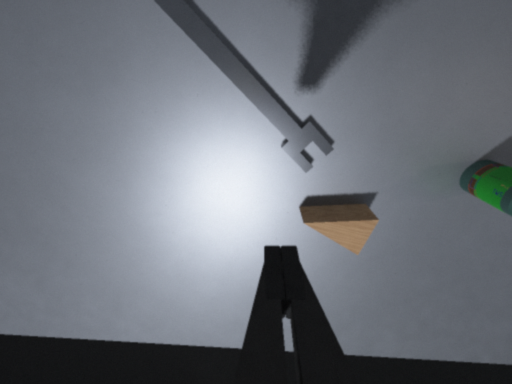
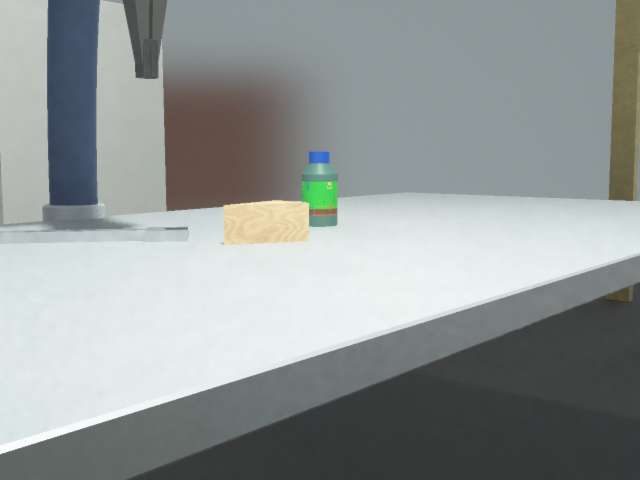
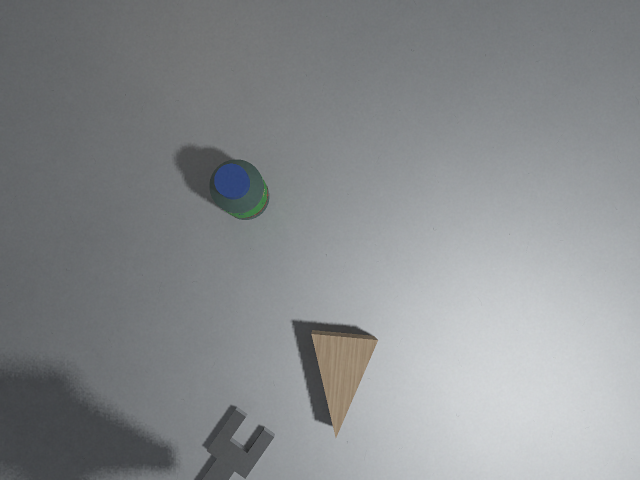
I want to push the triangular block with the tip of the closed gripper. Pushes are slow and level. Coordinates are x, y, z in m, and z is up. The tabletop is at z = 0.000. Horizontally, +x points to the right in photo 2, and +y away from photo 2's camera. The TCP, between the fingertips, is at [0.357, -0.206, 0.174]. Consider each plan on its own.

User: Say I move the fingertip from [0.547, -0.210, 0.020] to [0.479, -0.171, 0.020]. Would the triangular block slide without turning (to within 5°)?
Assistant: No.

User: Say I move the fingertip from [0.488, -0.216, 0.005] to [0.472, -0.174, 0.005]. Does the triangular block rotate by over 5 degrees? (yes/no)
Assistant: yes

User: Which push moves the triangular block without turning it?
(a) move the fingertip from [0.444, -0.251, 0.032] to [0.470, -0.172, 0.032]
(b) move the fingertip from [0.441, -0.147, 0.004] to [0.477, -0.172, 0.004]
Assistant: (b)

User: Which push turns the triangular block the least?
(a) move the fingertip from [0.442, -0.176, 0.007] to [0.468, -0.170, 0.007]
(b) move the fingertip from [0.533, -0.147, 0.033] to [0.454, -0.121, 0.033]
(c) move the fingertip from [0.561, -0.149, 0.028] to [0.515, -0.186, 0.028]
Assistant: (a)

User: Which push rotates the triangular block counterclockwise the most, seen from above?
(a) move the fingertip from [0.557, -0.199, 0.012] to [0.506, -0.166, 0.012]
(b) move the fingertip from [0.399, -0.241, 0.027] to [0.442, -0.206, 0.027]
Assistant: (a)
